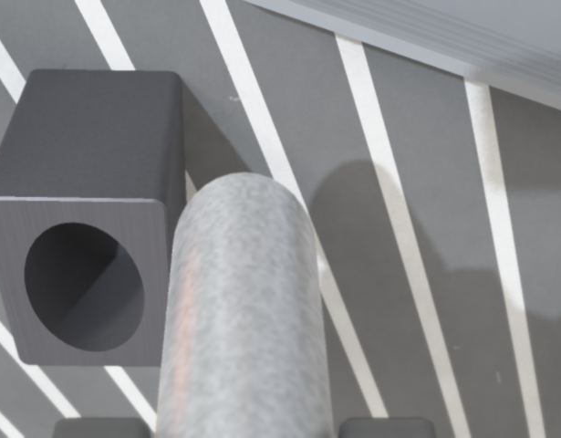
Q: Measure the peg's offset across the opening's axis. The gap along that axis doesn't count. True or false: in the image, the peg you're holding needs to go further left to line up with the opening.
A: True
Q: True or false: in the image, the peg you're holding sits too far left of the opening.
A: False
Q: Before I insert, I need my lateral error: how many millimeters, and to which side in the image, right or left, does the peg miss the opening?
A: 24.6 mm, right
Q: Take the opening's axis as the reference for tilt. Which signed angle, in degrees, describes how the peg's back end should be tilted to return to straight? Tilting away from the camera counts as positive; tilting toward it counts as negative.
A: -2°
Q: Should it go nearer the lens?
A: No
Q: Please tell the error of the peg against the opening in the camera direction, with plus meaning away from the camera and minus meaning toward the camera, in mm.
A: -27.9 mm
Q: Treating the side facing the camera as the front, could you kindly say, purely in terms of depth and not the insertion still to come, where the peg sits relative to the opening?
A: In front of it
